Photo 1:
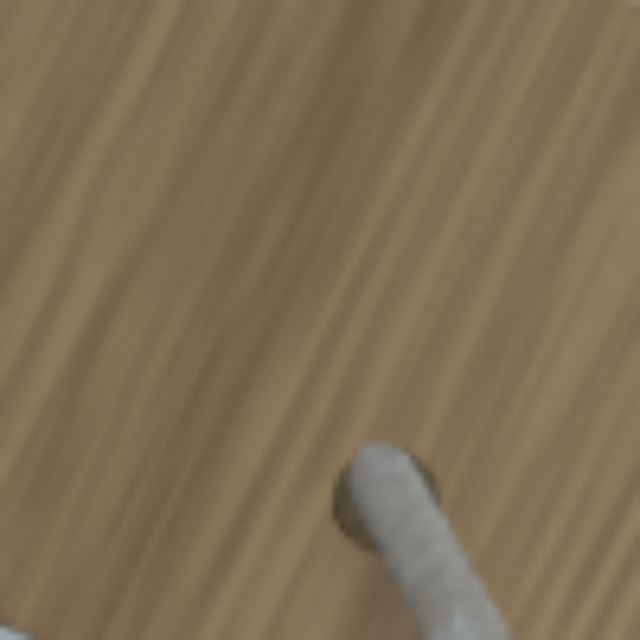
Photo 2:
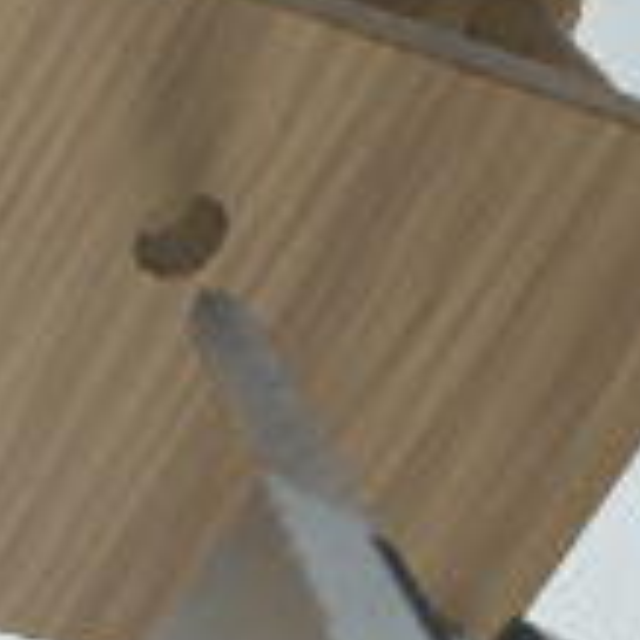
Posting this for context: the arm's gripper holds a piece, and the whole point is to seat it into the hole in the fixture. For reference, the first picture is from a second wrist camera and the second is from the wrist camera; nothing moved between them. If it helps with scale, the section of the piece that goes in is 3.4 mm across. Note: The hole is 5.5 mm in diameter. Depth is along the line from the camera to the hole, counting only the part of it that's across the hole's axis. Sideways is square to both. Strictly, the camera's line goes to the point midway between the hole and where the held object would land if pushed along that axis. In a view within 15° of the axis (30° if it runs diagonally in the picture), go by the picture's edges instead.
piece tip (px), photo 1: (365, 447)
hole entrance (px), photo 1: (385, 501)
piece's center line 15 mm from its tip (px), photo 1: (417, 544)
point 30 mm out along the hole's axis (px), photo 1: (348, 528)
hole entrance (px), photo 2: (180, 236)
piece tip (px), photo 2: (202, 293)
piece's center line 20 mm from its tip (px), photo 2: (270, 413)
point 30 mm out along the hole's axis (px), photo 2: (406, 565)
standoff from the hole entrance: 1.7 mm
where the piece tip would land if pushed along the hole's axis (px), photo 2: (191, 276)
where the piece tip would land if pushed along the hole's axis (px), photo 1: (367, 446)

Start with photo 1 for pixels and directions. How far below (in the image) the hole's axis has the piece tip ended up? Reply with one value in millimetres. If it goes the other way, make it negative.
-2.8

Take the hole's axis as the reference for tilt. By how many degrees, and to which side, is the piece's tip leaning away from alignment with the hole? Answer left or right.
12.5 degrees, left

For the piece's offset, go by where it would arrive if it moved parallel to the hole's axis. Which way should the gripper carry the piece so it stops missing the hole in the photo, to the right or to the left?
It should carry it to the right.

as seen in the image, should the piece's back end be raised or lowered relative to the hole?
it should be raised.

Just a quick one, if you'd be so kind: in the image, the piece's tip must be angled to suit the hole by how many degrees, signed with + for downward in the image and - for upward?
+16.3°
